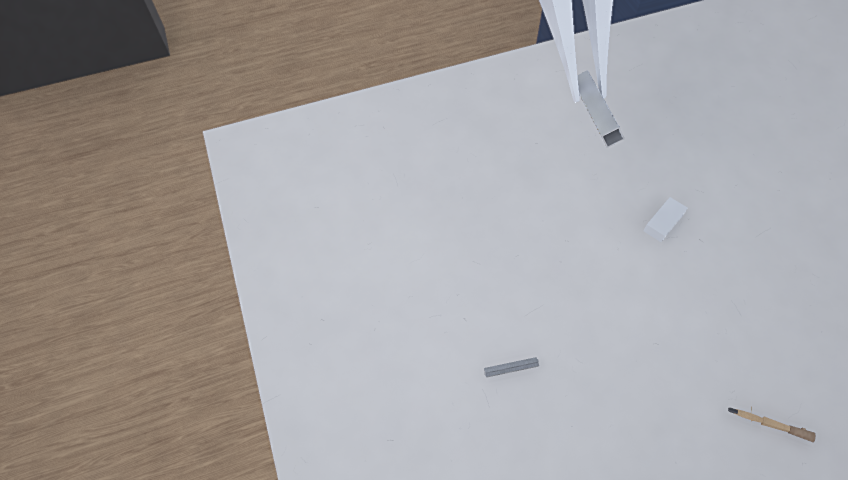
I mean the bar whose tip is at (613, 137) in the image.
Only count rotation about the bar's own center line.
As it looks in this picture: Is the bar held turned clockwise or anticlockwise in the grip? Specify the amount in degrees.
Anticlockwise, 28 degrees
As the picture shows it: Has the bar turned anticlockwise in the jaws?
Yes
